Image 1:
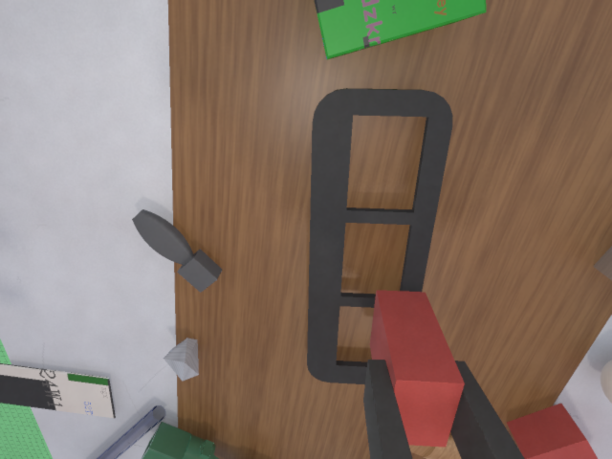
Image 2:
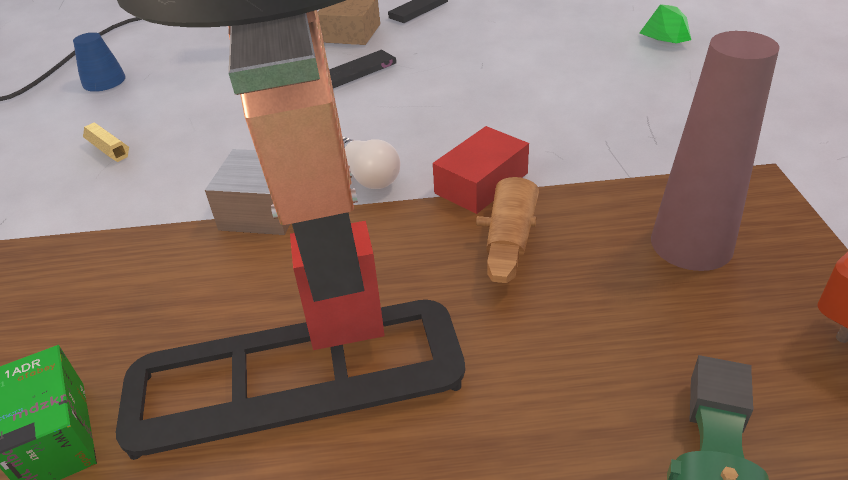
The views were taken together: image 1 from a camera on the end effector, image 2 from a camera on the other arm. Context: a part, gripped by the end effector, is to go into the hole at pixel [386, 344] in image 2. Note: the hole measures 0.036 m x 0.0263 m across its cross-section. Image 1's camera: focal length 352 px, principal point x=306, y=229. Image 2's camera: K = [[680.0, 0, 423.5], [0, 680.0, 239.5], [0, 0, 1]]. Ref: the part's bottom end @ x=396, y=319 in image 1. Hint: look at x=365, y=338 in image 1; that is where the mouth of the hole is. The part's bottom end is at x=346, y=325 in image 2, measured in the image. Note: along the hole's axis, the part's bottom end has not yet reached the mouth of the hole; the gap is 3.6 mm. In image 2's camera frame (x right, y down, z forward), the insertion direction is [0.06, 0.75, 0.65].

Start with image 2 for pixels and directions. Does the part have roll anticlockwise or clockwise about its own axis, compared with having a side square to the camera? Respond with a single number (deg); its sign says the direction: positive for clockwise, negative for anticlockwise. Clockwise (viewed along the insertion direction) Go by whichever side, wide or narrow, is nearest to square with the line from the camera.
+1
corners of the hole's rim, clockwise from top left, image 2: x=340, y=330, x=421, y=314, x=434, y=359, x=347, y=377
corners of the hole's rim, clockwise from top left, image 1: x=339, y=306, x=398, y=308, x=389, y=368, x=335, y=365
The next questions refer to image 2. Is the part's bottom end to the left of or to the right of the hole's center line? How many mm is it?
15.3 mm left
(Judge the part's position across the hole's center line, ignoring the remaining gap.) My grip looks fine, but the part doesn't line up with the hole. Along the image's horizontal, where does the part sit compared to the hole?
To the left of it.
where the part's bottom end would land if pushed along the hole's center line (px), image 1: x=394, y=313
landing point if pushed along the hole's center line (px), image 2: x=347, y=331
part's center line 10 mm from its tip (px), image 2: x=343, y=309
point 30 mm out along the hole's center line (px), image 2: x=378, y=294
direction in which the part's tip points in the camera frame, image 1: [0.05, -0.43, 0.90]
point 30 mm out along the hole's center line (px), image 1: x=373, y=392
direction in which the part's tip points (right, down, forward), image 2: [0.05, 0.76, 0.65]
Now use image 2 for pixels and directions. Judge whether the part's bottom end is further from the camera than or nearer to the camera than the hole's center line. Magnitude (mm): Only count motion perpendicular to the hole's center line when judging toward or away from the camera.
11.5 mm further
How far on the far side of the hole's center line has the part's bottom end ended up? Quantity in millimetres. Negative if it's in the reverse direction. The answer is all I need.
+11.5
